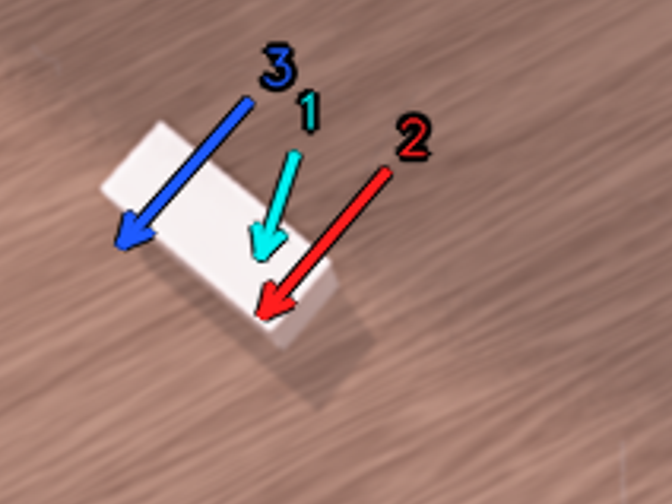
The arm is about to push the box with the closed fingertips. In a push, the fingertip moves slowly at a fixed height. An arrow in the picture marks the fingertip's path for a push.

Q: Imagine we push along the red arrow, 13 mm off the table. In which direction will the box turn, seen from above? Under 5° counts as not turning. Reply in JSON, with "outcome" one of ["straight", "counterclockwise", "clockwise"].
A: {"outcome": "clockwise"}
